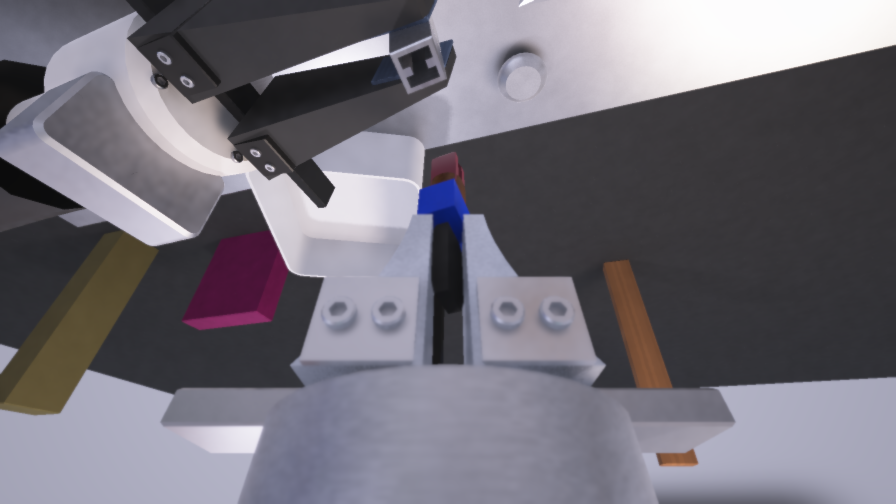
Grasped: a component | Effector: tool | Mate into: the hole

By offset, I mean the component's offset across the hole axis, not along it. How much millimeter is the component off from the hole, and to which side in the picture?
4.4 mm to the right
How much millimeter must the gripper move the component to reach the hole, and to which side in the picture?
4.4 mm to the left
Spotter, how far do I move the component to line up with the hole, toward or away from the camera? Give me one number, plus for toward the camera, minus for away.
+28.1 mm
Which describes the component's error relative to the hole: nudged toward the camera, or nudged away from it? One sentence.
It's nudged away from the camera.
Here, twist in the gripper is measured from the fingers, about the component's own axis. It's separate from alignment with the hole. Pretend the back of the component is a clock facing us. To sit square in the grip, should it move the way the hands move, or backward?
It should move the way the hands move, 21°.
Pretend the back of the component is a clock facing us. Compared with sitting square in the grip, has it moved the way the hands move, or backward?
It has moved backward, 21°.
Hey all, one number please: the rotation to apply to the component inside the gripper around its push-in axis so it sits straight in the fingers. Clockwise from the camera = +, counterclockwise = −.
21°
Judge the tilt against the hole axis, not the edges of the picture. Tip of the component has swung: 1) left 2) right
2
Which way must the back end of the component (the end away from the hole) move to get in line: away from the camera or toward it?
Away from the camera
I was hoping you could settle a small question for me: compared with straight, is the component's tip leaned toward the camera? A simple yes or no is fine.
No
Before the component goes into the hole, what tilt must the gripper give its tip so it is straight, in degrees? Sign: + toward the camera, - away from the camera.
+6°
